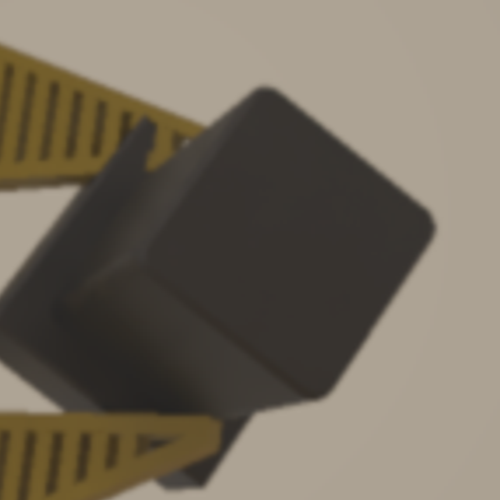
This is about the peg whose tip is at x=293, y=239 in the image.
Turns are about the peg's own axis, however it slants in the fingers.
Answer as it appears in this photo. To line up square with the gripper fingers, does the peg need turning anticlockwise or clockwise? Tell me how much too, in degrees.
28° anticlockwise
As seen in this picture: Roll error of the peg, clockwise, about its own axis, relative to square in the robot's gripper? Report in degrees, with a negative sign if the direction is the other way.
28
